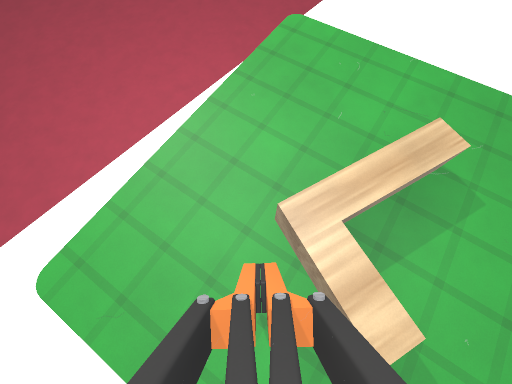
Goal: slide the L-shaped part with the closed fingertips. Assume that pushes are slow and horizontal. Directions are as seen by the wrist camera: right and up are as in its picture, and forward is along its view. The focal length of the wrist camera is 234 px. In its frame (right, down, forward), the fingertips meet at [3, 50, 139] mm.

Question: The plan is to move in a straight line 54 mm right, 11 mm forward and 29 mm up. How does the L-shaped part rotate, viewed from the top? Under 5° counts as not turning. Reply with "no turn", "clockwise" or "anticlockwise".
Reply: no turn
